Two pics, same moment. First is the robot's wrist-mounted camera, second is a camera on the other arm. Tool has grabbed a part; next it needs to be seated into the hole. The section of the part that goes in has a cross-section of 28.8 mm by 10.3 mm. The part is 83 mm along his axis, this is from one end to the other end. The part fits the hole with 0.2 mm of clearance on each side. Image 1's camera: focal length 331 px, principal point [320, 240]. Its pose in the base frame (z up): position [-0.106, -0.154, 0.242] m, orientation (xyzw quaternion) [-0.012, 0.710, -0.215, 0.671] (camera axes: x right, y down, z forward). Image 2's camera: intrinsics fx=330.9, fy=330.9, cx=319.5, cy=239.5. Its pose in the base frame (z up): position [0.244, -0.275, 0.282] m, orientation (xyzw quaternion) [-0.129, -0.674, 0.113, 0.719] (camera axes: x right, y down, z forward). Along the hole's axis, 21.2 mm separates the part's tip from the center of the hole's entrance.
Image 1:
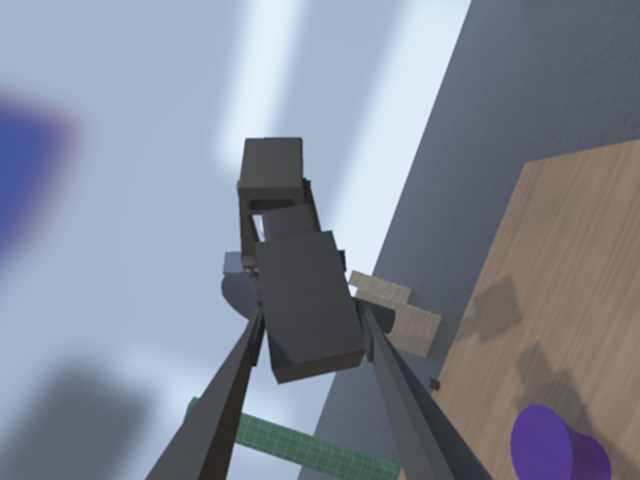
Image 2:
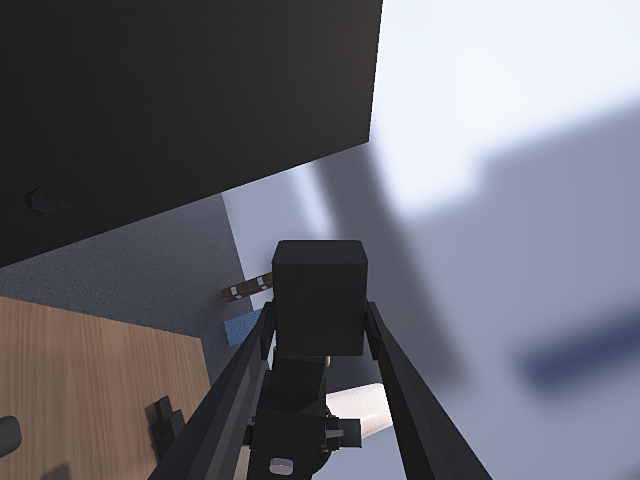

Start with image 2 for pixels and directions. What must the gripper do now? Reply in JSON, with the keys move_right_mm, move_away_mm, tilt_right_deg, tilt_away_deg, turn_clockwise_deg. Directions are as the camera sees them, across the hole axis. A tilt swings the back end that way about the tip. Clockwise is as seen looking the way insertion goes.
{"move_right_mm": 10.0, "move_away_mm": -18.6, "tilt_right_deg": 10, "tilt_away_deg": 0, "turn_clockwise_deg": 1}

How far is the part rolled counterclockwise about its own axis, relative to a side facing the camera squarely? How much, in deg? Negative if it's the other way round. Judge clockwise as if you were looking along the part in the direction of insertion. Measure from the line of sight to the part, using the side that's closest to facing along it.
-3
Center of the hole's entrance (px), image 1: [272, 205]
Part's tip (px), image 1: [287, 213]
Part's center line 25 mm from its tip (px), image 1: [295, 250]
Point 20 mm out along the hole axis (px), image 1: [271, 231]
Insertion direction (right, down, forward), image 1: [-0.04, -0.82, 0.56]
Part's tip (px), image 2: [300, 354]
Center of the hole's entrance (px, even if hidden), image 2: [320, 342]
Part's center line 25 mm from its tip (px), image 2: [294, 390]
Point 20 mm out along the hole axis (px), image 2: [320, 376]
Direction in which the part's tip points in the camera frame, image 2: [0.17, -0.93, -0.32]
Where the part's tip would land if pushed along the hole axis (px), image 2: [300, 320]
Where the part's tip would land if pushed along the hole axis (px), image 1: [288, 184]
